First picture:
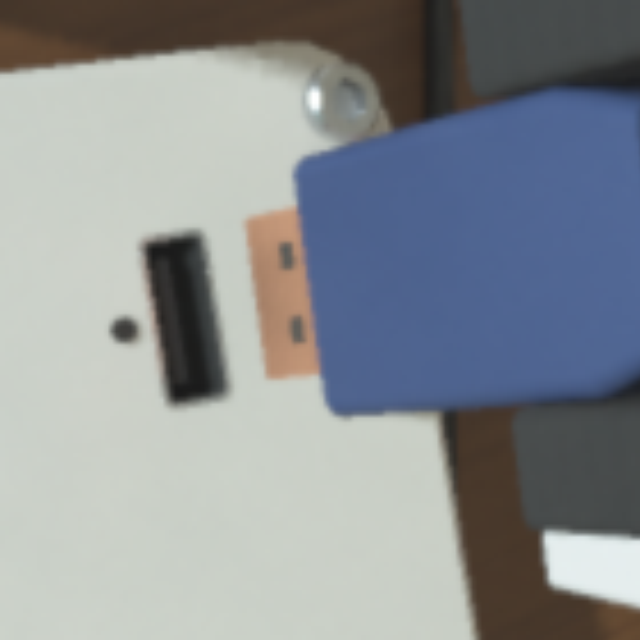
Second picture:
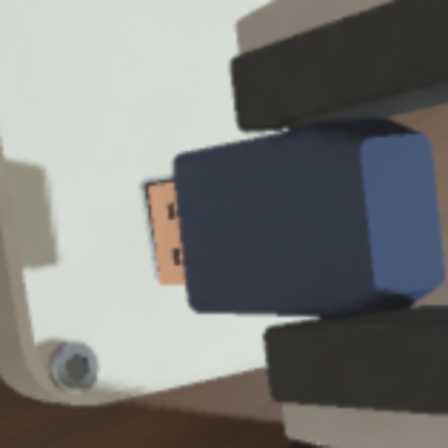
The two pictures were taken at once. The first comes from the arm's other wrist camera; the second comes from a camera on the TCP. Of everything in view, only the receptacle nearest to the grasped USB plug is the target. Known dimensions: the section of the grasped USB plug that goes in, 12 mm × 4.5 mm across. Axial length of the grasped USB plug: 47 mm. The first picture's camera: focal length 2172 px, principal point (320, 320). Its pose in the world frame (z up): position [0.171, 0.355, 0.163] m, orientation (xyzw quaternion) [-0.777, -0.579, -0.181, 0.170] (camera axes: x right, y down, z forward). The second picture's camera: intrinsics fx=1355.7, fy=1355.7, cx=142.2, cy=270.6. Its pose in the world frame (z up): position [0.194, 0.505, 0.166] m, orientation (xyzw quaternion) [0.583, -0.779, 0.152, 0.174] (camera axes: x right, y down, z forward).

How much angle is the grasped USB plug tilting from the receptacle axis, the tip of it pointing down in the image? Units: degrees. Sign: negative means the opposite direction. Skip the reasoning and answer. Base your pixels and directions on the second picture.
-1

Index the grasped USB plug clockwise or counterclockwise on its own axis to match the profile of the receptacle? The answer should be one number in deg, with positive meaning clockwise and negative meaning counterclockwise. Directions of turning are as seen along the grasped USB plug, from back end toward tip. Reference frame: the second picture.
-3

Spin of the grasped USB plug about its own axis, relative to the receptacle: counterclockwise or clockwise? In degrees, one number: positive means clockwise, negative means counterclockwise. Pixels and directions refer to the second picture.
3

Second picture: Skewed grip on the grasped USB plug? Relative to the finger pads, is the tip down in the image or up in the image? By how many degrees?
up, 1 deg

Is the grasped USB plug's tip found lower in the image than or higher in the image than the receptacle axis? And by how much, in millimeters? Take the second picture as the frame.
lower, 0.7 mm

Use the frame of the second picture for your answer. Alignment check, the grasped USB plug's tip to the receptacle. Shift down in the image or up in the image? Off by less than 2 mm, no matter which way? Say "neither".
neither

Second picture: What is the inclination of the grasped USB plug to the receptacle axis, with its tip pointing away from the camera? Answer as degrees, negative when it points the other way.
2

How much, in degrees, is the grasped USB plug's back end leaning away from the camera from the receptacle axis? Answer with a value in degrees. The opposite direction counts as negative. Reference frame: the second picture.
-2

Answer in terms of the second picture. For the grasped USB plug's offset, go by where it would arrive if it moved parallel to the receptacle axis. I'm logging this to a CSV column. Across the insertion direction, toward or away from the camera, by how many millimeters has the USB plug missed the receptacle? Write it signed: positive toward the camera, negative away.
4.1

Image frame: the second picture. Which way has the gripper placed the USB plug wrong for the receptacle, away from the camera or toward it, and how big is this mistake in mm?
Toward the camera, 4.1 mm.
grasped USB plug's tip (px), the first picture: (279, 296)
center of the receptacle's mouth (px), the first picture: (185, 318)
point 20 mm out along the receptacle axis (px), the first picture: (310, 302)
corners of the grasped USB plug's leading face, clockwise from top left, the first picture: (242, 218), (295, 212), (317, 373), (264, 381)
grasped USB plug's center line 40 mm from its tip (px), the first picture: (620, 237)
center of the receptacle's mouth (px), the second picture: (167, 228)
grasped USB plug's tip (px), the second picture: (169, 233)
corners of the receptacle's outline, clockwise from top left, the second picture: (143, 182), (176, 177), (192, 273), (158, 279)
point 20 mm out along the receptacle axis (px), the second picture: (249, 217)
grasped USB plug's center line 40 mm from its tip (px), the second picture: (356, 217)
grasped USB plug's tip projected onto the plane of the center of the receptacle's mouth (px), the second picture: (140, 237)
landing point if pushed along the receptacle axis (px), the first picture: (231, 302)
